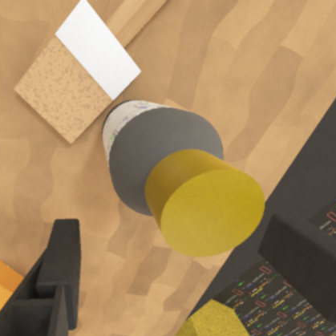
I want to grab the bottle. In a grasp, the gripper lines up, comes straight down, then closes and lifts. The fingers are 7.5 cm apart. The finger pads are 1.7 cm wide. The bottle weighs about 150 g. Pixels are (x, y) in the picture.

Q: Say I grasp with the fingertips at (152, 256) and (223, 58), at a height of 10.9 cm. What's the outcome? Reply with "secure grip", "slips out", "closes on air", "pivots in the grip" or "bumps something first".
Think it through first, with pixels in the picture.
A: Way in: clear.
The fingers overlap it by 2.2 cm from their tips.
Width at the pads: 2.8 cm
Once gripped, the pads press on it about 15° from head-on.
Weight: about 150 g
Center of mass: (147, 148), 0.1 cm horizontally from the middle of where it's gripped
The pads can hold that.
Answer: secure grip
